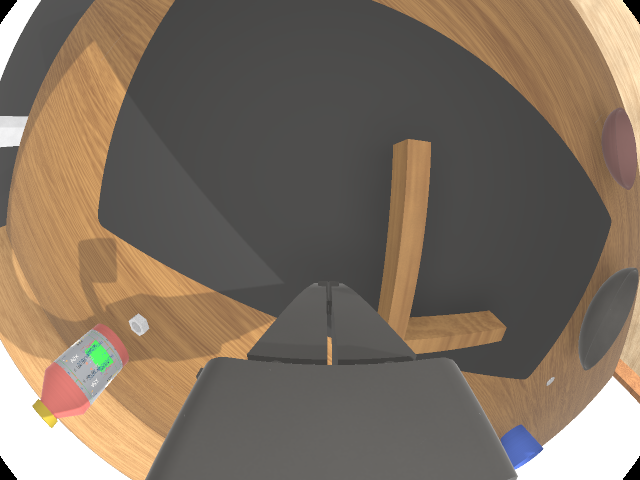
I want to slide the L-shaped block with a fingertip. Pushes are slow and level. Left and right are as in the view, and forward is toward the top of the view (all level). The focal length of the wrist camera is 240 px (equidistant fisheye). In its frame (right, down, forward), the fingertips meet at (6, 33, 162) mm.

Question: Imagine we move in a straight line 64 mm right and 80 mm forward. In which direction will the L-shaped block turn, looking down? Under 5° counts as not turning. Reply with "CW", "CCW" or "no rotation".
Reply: CW

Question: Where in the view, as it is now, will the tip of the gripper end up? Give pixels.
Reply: (428, 170)

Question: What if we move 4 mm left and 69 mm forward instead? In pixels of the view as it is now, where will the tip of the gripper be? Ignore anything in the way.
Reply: (322, 184)
